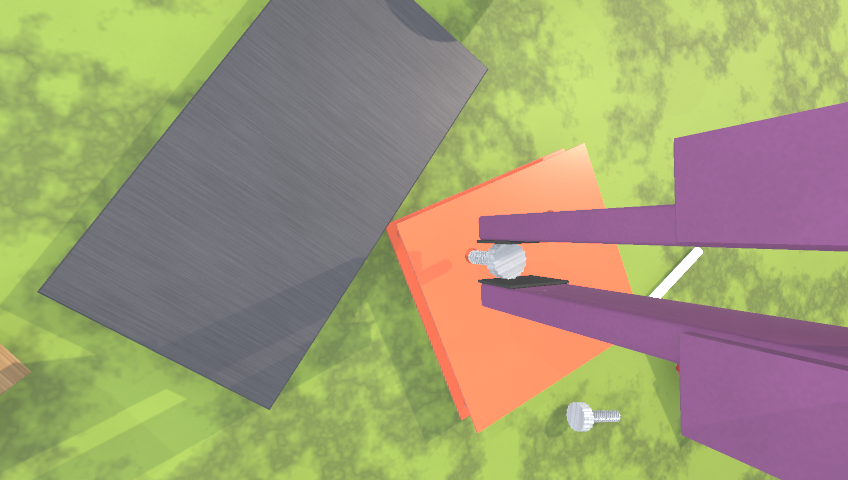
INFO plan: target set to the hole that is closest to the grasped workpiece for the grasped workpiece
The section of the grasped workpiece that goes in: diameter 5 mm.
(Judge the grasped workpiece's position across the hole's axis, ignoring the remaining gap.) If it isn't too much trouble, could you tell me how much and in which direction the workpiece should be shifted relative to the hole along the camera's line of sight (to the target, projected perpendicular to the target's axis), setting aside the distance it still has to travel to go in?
3.1 mm away from the camera

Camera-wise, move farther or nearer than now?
Farther

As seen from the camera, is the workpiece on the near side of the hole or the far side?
near
